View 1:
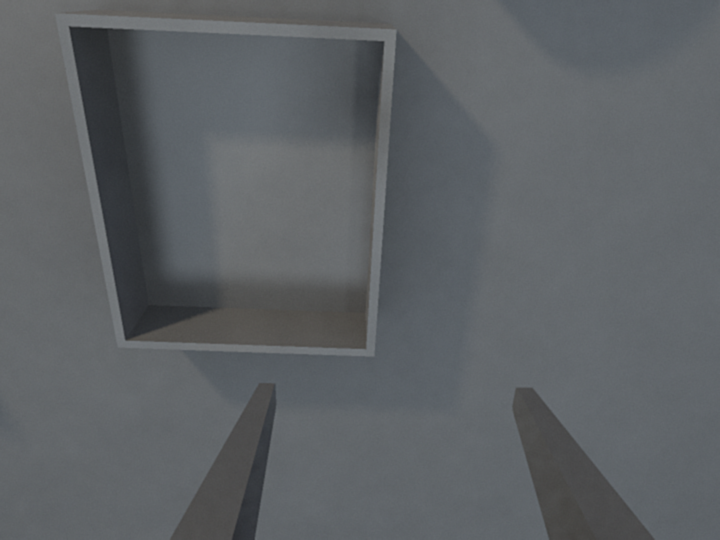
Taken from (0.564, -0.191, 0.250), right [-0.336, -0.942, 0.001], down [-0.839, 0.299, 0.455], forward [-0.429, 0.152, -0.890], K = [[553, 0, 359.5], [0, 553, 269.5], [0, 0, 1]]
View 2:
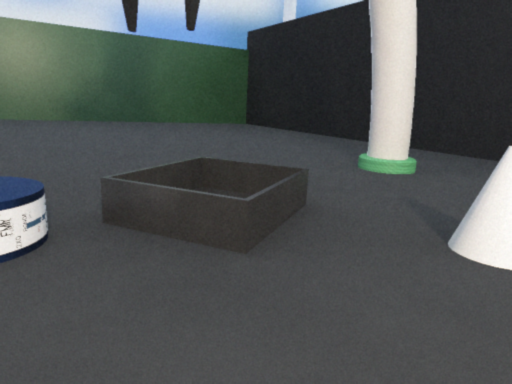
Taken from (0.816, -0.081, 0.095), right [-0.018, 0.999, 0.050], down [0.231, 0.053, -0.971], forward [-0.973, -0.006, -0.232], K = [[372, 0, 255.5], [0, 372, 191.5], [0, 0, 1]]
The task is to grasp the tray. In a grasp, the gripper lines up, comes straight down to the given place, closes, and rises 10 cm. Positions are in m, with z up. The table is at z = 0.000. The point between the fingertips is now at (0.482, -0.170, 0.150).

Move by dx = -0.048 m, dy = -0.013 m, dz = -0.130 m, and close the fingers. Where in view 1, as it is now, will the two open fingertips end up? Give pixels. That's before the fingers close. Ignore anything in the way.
(378, 282) and (494, 284)

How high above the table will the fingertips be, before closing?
0.020 m

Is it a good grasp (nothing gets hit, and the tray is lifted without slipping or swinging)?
No.

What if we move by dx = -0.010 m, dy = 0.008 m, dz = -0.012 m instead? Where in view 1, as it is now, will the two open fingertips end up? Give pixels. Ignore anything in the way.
(270, 398) and (481, 402)

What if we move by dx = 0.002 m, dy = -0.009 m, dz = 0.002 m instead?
(308, 382) and (553, 386)

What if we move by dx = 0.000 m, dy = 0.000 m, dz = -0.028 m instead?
(289, 326) and (488, 330)

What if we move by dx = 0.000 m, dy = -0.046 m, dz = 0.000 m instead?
(468, 337) and (719, 341)
